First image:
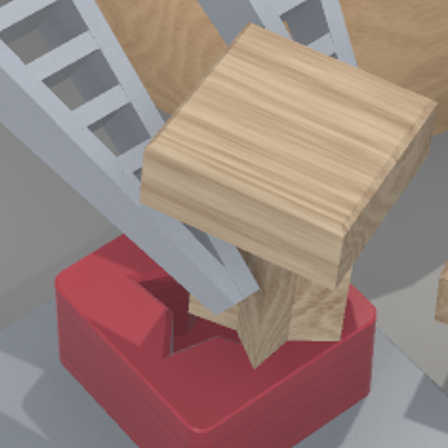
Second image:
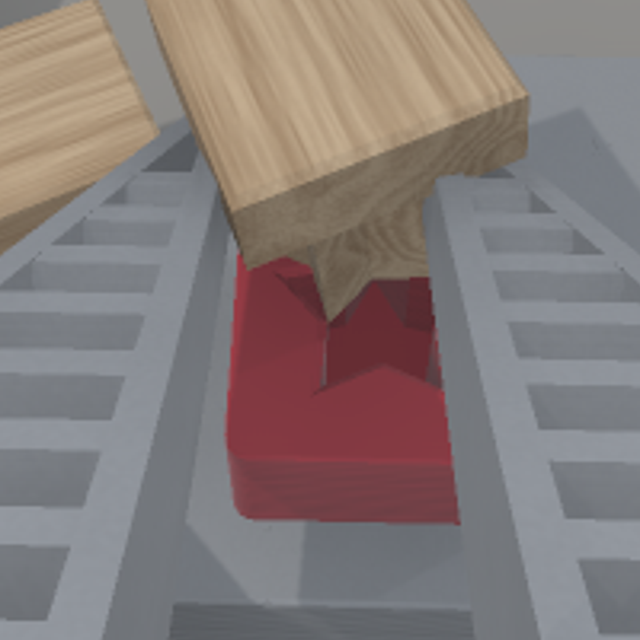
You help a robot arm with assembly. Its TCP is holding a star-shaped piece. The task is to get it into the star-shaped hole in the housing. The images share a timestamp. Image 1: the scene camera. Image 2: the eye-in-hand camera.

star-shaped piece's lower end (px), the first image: [267, 308]
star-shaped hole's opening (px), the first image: [215, 295]
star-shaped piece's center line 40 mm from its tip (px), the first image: [293, 128]
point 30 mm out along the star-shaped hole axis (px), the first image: [216, 172]
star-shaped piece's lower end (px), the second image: [351, 234]
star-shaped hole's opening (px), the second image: [380, 304]
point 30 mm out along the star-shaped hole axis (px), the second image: [390, 174]
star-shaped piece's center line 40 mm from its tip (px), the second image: [324, 42]
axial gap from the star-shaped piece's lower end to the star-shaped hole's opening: 2.5 mm
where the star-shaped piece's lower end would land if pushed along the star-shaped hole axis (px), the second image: [351, 243]
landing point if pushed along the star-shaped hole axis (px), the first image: [267, 318]
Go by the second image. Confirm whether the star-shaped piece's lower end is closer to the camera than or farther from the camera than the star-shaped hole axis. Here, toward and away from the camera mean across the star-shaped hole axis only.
farther
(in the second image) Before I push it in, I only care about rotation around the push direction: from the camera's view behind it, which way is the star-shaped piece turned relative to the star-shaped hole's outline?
Counterclockwise
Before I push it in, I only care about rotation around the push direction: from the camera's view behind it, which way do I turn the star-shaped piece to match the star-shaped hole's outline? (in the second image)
Clockwise
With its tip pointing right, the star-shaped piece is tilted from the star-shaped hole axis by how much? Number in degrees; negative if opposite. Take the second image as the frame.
+5.4
